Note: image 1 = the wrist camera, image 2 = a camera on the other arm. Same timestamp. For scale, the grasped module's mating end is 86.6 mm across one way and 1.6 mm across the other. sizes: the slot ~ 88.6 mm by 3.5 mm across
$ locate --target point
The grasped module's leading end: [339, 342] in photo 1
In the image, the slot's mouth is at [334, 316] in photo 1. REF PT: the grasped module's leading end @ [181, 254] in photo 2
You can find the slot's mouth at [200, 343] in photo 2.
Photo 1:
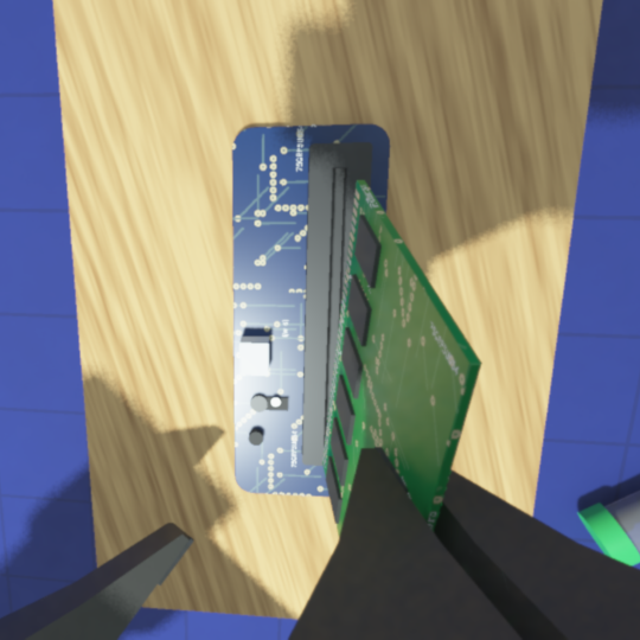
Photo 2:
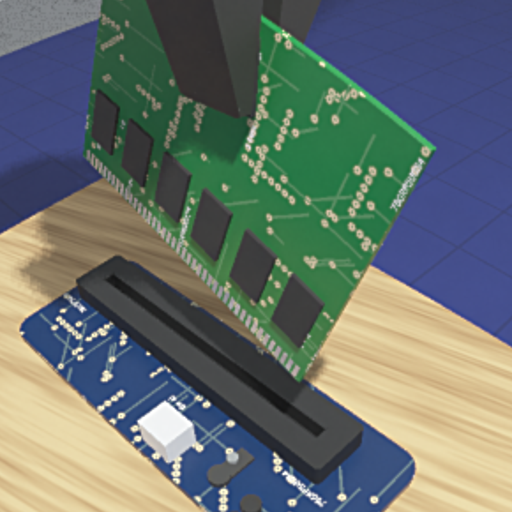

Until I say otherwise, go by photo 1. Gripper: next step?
Tilt the grasped module's tail end 19 deg toward the viewer, pivoting on its leading end. Move the grasped module 0.8 mm to the right and 1.5 mm away from the viewer. Then slide it straight in.
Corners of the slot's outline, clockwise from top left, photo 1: [333, 169], [346, 169], [335, 446], [324, 445]
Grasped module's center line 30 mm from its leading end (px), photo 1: [365, 421]
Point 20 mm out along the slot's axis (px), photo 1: [340, 334]
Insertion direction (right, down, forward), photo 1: [0.13, -0.26, 0.96]
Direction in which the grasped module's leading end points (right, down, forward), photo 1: [0.01, -0.54, 0.84]
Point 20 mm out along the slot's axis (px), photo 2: [193, 289]
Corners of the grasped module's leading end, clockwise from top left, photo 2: [86, 160], [91, 158], [297, 372], [292, 375]
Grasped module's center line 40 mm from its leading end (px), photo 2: [215, 124]
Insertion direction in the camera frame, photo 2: [0.05, 0.67, 0.74]
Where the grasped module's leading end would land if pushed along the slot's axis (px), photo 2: [194, 344]
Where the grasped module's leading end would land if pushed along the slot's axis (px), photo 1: [330, 312]
